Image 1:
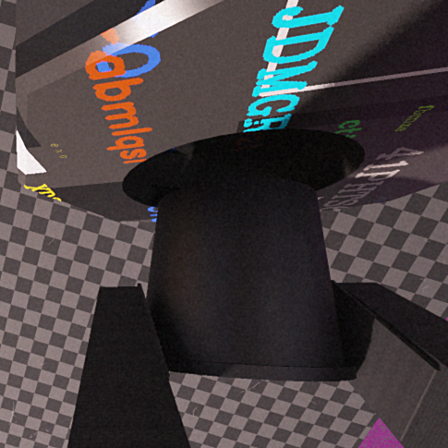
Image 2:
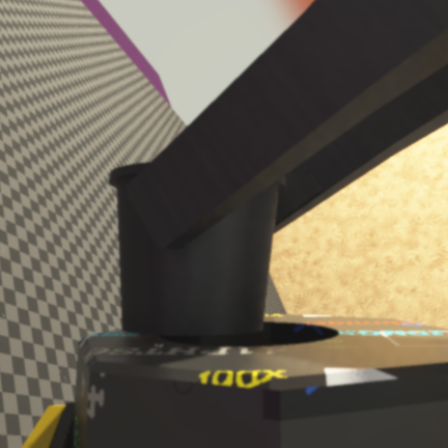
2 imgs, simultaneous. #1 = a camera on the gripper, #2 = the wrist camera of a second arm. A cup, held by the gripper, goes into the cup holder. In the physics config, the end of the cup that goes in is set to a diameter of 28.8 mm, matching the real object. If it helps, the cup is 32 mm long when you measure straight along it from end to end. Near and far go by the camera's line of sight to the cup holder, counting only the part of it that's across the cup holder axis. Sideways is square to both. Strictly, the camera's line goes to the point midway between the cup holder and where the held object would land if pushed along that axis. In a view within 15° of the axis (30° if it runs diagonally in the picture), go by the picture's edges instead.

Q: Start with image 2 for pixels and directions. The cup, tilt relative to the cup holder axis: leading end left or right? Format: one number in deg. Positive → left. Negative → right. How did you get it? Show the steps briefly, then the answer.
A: Leading end at (193, 328)
10 mm back along its center line: (195, 279)
If it were straight, that would be at (194, 279)
The difference has a component of 0.9 px right
At about 4.76 px/mm, that's 0.9 / 4.76 = 0.2 mm
Its rear end leans asin(0.2 / 10) = 1° that way, so its leading end points left
So: 1
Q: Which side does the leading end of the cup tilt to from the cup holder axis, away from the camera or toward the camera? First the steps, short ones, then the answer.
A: If it were straight, the cup would be seen about 83° from end-on
It's seen about 85° from end-on
Its rear end leans 85 - 83 = 2° away from the camera, so its leading end points toward the camera
So: Toward
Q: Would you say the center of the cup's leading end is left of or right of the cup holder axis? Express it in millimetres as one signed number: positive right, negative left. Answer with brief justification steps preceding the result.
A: Leading end at (193, 328), cup holder at (249, 332)
Gap along the axis ≈ 0.8 mm
Pushed straight in, it lands at (193, 333)
Its miss has a component of 56.1 px left
Scale that way ≈ 4.82 px/mm
Offset = 56.1 / 4.82 = 11.6 mm
So: -11.6
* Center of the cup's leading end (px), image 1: (232, 204)
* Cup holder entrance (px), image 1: (232, 180)
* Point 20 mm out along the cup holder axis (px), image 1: (238, 297)
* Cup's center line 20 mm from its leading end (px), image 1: (233, 305)
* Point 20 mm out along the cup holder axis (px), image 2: (249, 235)
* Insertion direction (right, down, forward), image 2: [0.01, 0.98, -0.20]
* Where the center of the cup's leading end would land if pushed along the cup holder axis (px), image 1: (232, 199)
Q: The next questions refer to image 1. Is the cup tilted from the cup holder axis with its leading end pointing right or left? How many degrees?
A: 3 deg right
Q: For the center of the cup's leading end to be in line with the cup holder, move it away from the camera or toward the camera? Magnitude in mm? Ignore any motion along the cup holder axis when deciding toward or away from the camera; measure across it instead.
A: 11.6 mm toward
